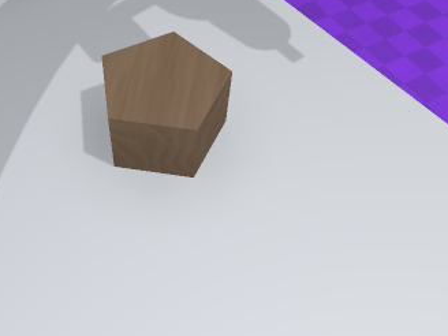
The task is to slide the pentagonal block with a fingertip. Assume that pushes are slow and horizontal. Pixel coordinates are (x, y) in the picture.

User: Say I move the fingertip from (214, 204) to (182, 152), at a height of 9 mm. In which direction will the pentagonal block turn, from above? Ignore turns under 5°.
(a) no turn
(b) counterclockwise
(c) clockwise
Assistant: a
